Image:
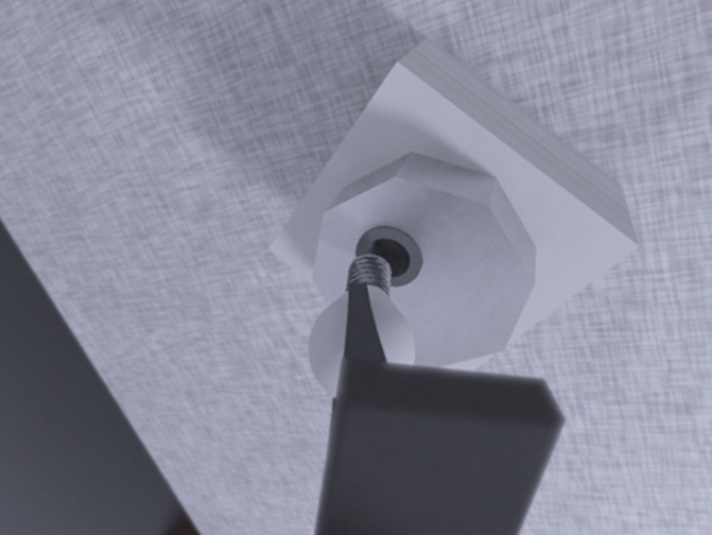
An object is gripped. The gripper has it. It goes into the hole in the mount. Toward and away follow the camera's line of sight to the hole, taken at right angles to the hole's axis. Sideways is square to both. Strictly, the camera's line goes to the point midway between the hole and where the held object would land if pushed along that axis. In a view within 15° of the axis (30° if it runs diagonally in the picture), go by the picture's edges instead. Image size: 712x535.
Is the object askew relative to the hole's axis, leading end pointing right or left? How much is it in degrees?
15° left
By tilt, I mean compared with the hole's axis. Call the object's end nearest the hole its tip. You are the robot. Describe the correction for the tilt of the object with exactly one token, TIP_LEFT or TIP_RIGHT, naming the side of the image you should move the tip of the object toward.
TIP_RIGHT
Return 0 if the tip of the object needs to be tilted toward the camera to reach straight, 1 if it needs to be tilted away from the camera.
1
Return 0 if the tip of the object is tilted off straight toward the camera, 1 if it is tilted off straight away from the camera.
0
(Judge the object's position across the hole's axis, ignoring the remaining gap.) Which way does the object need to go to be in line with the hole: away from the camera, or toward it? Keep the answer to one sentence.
It needs to go toward the camera.
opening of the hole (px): (387, 258)
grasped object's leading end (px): (370, 268)
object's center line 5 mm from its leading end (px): (369, 279)
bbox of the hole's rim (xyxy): [366, 238, 410, 277]
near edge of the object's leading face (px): (377, 255)
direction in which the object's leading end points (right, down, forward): [0.13, -0.60, 0.79]
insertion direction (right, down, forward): [0.34, -0.43, 0.83]
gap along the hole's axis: 7.3 mm
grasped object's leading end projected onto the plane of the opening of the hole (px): (376, 257)
